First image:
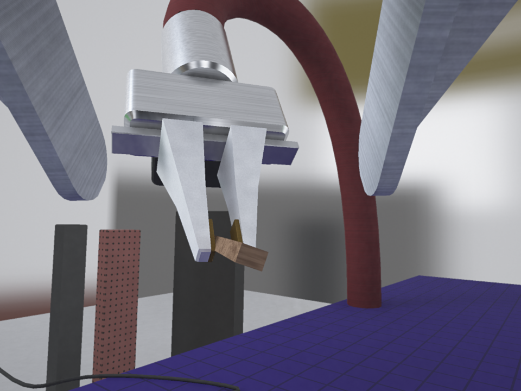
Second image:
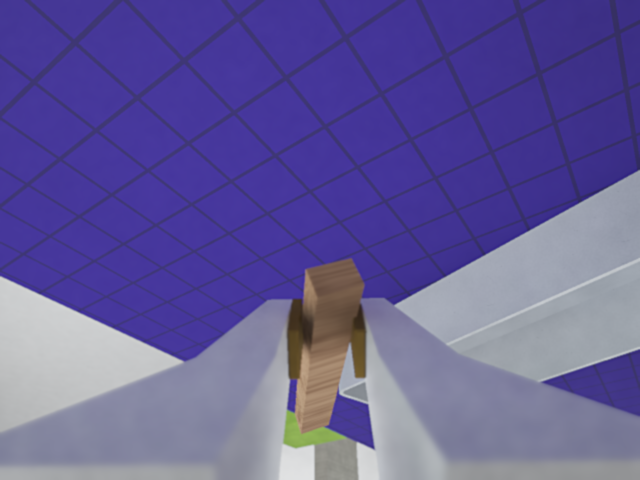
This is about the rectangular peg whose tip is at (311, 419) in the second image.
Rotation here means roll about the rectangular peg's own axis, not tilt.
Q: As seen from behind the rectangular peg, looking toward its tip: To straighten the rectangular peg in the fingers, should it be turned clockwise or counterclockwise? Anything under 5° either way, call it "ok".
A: Clockwise

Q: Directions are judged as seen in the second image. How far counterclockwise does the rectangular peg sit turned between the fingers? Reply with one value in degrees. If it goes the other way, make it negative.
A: 19

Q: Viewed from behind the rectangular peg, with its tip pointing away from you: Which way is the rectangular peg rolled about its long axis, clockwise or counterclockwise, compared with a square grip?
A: Counterclockwise
